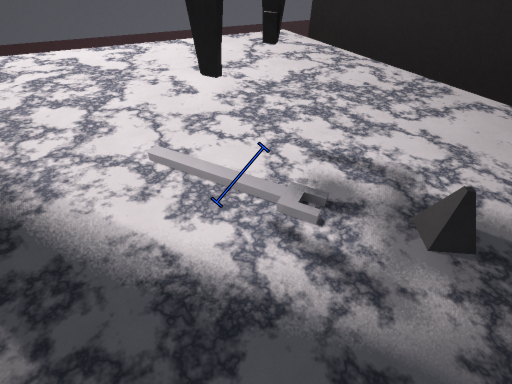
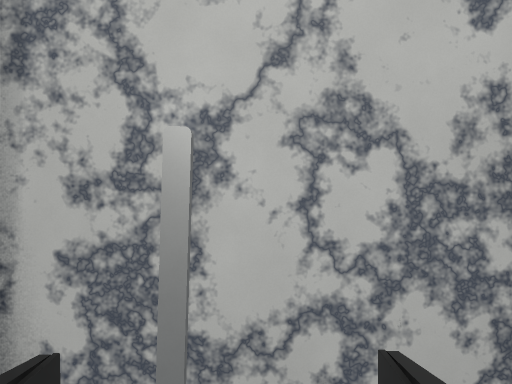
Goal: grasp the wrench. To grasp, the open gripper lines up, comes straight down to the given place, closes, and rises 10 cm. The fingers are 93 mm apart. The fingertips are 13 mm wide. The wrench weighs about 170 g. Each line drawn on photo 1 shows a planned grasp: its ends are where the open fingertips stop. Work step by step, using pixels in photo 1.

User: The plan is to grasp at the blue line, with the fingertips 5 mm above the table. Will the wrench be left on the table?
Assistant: Open fingertips: (216, 202) and (263, 147)
Way in: clear.
The fingers overlap it by 3 mm from their tips.
Width at the pads: 13 mm
Once gripped, the pads press on it head-on.
Weight: about 170 g
Center of mass: (236, 179), 0 mm horizontally from the middle of where it's gripped
The pads can hold that.
Answer: No
